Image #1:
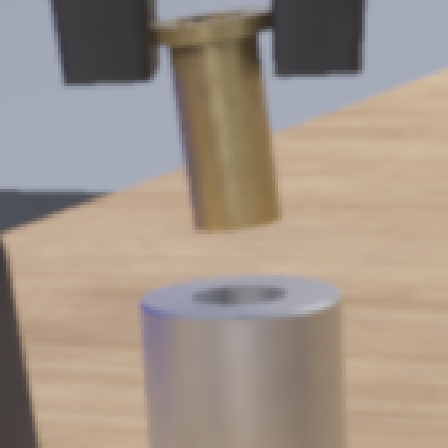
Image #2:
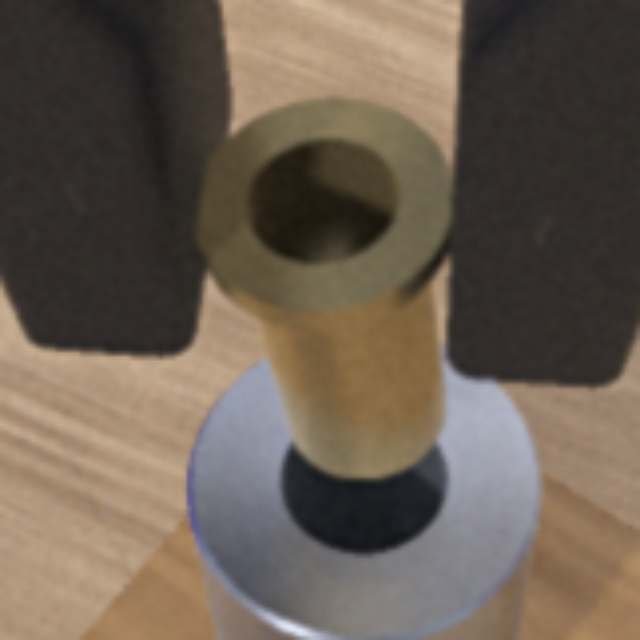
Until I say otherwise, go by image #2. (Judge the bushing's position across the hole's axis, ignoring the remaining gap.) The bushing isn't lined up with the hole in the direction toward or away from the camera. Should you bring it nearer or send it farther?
Nearer

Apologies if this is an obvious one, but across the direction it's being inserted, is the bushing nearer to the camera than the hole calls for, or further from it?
further

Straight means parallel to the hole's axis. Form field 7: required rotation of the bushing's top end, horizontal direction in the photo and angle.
Right, 5°

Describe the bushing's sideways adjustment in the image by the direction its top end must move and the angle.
Right, 5°
